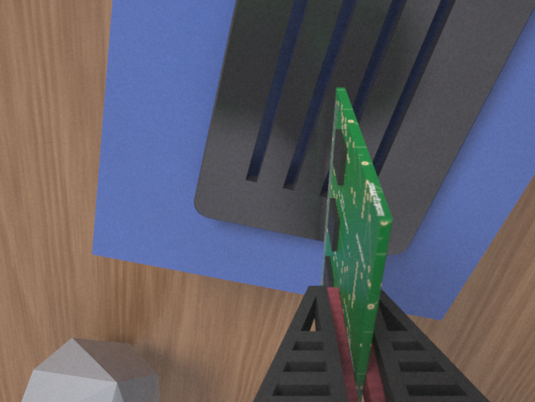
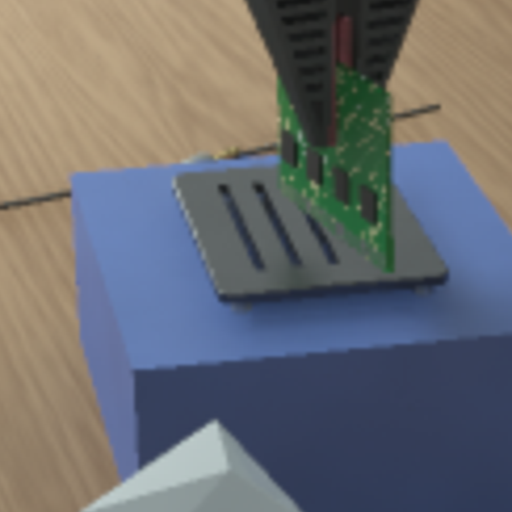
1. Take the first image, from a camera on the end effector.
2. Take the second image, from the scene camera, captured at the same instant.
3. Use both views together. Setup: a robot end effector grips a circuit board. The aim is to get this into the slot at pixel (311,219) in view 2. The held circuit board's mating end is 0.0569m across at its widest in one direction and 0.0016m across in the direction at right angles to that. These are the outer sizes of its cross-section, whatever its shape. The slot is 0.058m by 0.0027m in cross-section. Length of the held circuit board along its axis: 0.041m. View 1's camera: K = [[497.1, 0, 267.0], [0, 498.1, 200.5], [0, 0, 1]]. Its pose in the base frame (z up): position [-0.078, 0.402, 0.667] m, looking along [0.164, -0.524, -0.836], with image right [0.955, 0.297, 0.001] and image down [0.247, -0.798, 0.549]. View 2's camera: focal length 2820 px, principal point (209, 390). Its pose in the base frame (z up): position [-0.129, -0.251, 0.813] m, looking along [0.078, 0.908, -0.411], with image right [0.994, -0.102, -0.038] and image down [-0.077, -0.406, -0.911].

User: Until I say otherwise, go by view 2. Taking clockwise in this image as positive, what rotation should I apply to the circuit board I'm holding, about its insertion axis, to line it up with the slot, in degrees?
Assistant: +14°

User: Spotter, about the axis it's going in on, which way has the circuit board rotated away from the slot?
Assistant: Counterclockwise

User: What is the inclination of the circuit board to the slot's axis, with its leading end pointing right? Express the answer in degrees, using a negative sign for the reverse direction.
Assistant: 0

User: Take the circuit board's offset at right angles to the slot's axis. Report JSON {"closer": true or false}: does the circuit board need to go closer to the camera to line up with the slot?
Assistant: {"closer": false}

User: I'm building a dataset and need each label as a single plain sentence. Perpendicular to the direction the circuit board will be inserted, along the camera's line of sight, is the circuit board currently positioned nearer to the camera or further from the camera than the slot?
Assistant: It is positioned nearer to the camera.
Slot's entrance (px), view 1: (370, 77)
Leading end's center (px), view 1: (329, 214)
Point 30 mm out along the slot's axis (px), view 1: (405, 147)
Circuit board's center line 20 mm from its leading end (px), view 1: (341, 278)
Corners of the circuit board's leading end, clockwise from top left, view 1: (335, 91), (344, 91), (325, 306), (318, 306)
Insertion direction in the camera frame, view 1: [0.00, -0.55, 0.84]
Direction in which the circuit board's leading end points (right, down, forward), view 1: [0.00, -0.55, 0.83]
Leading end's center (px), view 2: (334, 231)
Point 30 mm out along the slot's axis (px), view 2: (308, 100)
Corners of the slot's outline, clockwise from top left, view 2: (285, 179), (295, 178), (340, 263), (329, 264)
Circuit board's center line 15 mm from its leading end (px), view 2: (333, 170)
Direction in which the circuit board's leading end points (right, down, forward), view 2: [0.03, 0.91, 0.42]
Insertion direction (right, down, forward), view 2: [0.04, 0.91, 0.41]
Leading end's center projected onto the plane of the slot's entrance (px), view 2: (335, 262)
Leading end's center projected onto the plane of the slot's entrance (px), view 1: (326, 195)
